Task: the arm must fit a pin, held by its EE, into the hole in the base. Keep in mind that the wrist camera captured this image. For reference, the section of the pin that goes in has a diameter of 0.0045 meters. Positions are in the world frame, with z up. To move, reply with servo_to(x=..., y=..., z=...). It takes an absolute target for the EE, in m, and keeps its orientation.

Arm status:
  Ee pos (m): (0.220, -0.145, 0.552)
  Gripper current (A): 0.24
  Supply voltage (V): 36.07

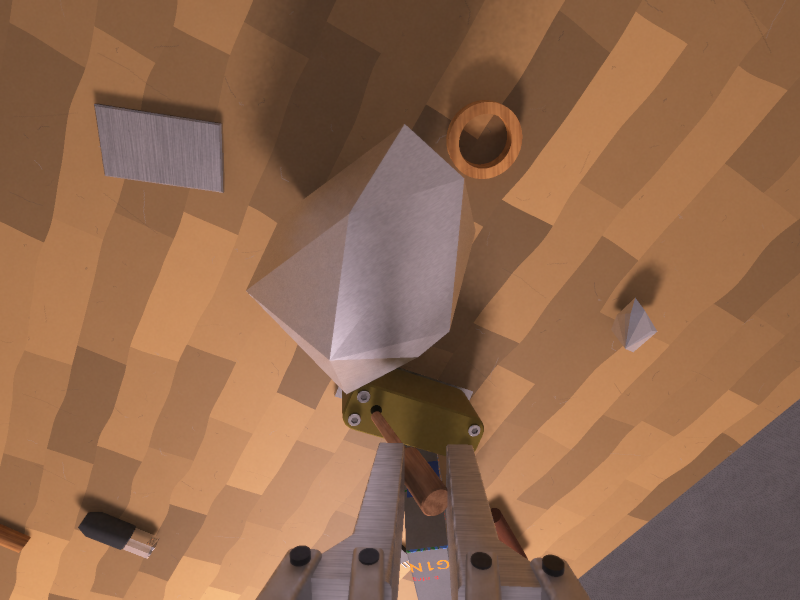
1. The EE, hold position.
servo_to(x=0.220, y=-0.145, z=0.552)
